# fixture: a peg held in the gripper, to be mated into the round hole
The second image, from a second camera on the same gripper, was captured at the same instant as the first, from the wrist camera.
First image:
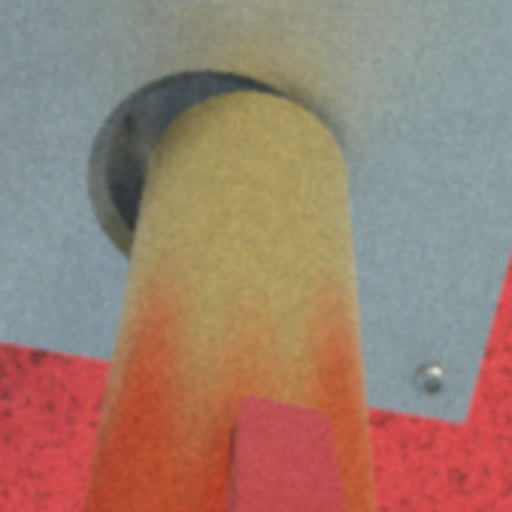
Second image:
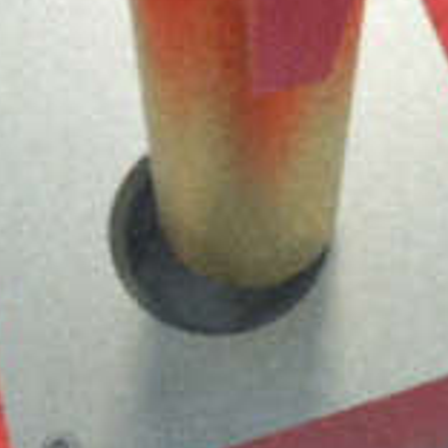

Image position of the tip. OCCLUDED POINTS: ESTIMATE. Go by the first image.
[247, 183]
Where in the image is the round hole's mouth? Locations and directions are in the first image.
[208, 181]
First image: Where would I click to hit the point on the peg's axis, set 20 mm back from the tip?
[242, 282]
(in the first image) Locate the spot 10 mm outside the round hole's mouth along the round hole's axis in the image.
[203, 226]
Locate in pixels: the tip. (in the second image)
[247, 199]
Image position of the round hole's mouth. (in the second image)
[219, 226]
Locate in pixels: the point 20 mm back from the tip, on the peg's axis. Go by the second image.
[247, 129]
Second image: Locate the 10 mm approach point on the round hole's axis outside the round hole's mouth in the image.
[217, 195]
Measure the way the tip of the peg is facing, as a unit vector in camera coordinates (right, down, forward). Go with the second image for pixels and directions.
[-0.02, 0.56, 0.83]
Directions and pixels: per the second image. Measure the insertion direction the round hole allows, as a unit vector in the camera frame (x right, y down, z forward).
[-0.02, 0.56, 0.83]
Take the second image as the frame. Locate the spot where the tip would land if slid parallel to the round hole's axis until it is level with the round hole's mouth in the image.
[247, 205]
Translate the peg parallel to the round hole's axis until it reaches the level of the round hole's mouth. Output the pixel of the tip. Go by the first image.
[247, 175]
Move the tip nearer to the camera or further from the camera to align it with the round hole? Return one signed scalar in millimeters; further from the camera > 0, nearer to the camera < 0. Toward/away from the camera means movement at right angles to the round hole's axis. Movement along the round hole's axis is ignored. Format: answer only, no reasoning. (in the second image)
-3
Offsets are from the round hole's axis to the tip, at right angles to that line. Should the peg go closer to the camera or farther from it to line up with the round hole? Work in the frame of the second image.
Closer
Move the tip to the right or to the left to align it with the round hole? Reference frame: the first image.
left
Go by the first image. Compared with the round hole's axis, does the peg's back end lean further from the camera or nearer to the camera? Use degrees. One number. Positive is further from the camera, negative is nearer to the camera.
0
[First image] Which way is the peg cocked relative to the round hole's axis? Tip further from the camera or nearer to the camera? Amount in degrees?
0°
